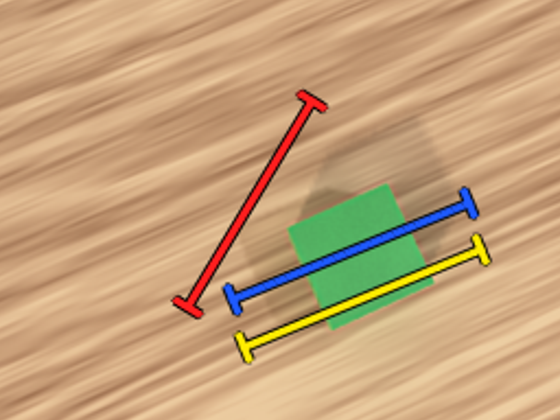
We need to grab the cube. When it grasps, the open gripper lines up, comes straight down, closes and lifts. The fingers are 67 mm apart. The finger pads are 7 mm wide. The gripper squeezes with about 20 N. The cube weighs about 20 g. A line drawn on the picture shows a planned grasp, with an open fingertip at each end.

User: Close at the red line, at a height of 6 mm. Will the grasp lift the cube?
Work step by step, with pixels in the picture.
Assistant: Open fingertips: [187, 307] and [312, 101]
Way in: clear.
Between the pads: nothing. They close 10 mm to the side of it.
Answer: No.
